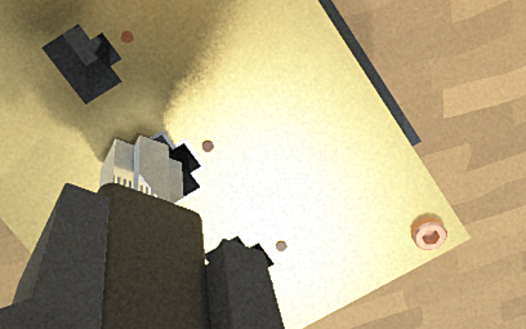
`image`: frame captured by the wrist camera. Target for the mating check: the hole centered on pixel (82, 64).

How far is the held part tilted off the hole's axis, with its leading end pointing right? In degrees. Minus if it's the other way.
3.4

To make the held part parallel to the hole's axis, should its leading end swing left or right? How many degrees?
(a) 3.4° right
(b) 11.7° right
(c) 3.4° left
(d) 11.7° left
c

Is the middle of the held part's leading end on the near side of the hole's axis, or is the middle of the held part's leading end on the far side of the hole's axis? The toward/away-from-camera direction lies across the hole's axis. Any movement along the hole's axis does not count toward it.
far side

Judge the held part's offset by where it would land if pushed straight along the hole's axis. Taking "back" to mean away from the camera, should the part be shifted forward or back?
forward

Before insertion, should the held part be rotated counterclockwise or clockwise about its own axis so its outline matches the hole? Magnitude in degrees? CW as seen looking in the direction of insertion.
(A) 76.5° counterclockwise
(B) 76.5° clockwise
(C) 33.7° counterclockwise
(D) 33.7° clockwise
D

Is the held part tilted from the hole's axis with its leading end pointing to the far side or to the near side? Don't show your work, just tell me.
near side

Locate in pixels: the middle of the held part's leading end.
[140, 165]

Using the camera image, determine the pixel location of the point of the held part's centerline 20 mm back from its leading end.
[139, 247]

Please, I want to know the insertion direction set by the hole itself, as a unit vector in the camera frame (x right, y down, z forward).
[0.00, -0.36, 0.93]

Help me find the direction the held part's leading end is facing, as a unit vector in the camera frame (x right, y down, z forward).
[0.05, -0.44, 0.90]

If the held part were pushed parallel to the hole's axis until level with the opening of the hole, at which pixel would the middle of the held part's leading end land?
[140, 160]

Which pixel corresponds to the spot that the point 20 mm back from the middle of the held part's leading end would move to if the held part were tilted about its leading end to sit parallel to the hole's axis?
[147, 237]

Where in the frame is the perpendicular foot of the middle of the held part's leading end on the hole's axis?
[81, 68]
